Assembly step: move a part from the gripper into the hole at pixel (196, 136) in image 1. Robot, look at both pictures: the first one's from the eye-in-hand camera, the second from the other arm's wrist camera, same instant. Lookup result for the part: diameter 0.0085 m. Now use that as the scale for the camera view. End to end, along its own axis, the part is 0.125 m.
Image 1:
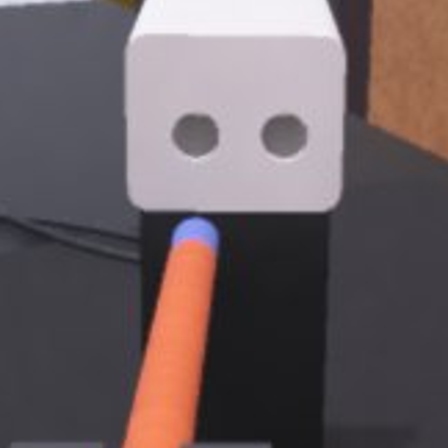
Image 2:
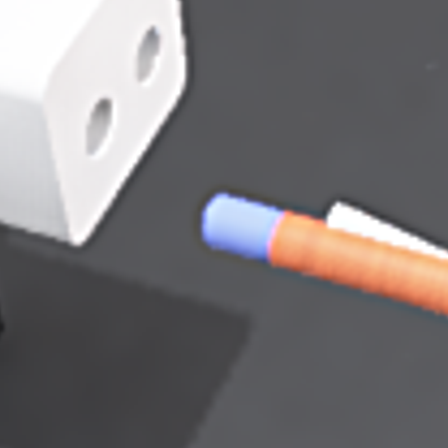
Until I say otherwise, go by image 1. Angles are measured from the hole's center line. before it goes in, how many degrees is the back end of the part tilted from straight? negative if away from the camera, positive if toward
+2°
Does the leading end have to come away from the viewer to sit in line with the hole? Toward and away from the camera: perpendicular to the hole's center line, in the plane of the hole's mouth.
No
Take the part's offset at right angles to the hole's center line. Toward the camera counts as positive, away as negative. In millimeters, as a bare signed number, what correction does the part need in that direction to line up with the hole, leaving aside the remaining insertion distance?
15
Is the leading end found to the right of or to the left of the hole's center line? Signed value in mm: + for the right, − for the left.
2
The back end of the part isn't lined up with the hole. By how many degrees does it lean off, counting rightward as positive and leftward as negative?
-2°
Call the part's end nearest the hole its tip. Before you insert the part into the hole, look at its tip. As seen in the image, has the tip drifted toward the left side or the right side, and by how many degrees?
The right side, 2 degrees
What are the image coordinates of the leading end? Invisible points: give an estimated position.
(196, 238)
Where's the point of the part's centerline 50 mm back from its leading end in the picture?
(176, 345)
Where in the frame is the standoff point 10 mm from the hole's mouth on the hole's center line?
(194, 150)
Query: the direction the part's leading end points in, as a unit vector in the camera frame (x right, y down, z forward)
[0.00, -0.28, 0.96]
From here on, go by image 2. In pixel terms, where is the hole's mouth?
(100, 127)
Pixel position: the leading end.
(211, 219)
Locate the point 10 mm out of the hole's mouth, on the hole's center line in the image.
(156, 142)
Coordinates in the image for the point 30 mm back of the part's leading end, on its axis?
(380, 267)
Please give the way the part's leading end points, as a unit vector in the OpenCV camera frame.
[-0.90, -0.30, 0.31]
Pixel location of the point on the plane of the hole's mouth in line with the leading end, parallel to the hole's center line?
(113, 191)
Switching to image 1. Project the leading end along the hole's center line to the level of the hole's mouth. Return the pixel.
(199, 206)
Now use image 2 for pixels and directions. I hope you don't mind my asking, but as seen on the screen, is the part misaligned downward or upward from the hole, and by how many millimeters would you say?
Downward, 9 mm
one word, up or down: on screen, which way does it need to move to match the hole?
up
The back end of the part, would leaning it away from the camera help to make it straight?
Yes
